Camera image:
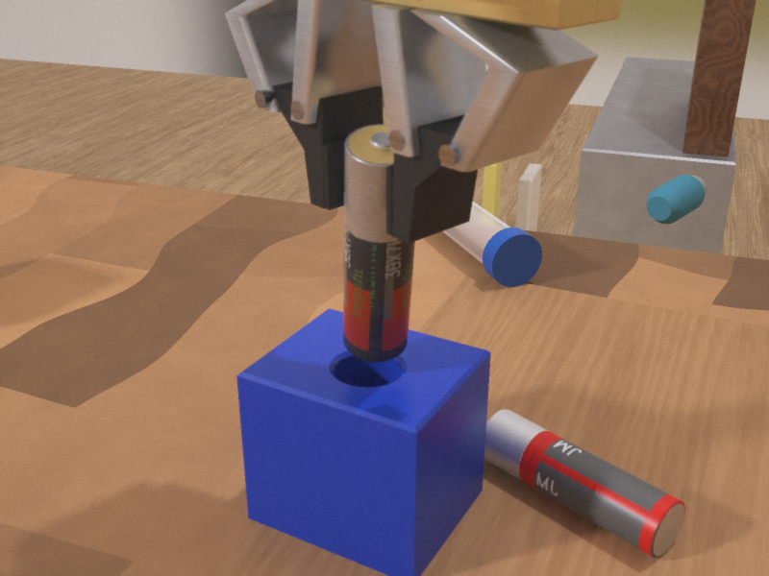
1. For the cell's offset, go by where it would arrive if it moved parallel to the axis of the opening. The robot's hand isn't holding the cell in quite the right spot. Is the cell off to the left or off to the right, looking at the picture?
It's off to the right.
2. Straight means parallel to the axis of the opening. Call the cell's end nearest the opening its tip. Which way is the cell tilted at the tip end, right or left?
Left
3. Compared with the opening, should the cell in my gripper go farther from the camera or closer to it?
It should go closer to the camera.
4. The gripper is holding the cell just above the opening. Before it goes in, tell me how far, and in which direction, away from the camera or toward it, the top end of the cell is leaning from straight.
16.0 degrees, toward the camera
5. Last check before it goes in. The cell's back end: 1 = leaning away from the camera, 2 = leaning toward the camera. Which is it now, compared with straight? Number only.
2
